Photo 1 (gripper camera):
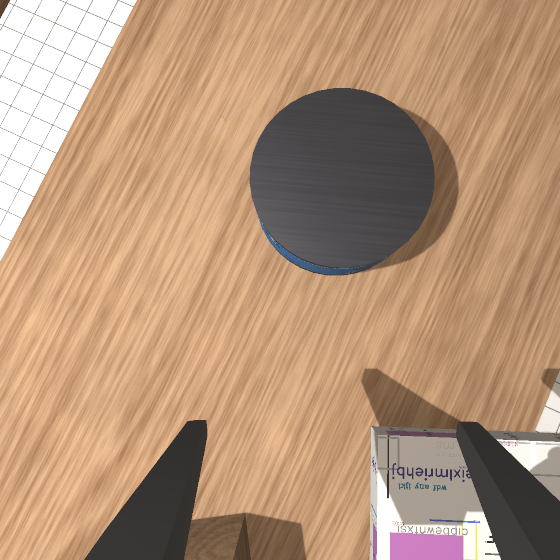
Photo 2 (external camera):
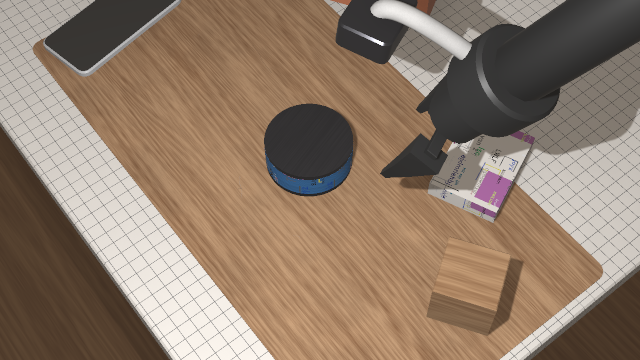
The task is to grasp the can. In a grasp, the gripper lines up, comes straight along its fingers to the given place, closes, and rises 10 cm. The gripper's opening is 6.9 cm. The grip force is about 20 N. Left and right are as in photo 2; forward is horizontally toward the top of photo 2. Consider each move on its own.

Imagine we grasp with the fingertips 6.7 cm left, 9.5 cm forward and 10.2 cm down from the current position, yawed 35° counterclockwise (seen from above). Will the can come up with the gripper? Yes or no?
No

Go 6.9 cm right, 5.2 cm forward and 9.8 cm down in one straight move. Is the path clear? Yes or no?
No
